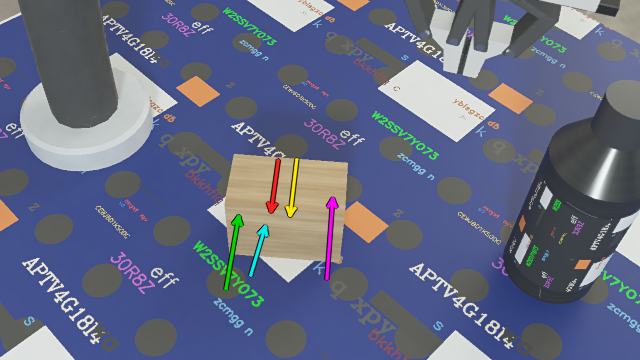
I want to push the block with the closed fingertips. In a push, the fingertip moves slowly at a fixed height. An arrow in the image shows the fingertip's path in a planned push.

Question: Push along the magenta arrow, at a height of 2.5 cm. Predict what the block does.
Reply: It slides, and turns counterclockwise by about 40° (seen from above).

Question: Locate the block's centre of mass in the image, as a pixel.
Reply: [287, 209]
